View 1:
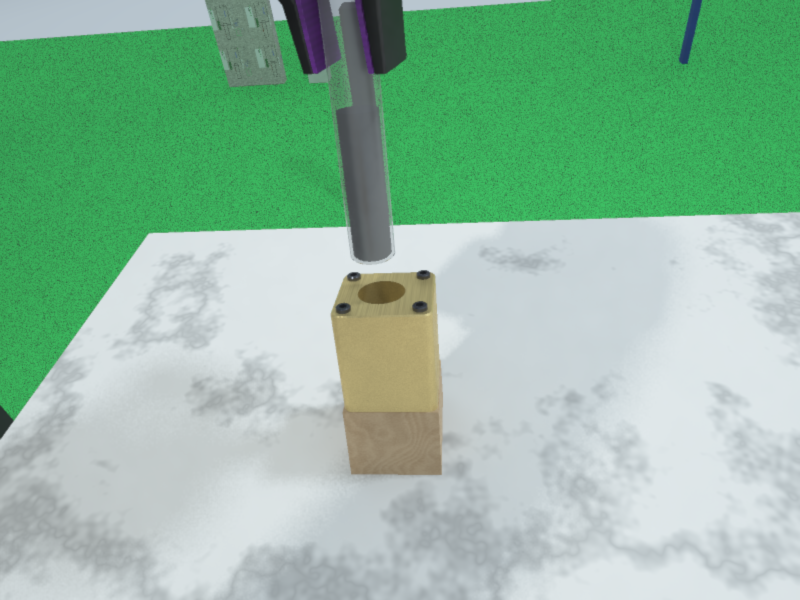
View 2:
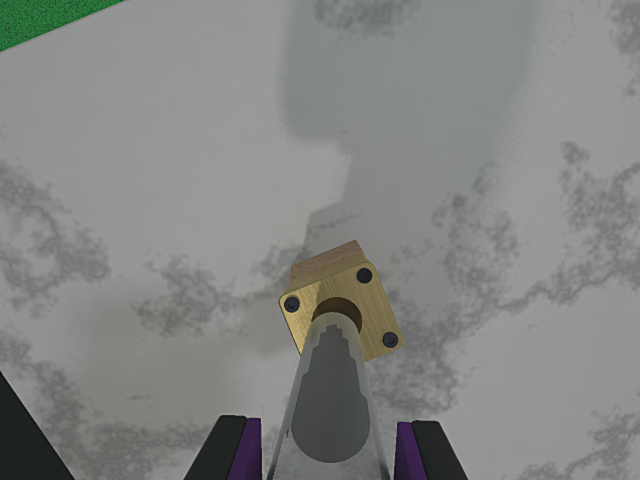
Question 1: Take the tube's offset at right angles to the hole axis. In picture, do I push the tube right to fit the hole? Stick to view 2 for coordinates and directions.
Yes

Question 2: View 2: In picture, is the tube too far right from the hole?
No

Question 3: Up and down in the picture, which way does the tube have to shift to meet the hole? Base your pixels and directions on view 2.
Up

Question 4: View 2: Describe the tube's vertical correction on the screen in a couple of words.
Move it up

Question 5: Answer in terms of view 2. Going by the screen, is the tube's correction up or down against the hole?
The correction is up on the screen.
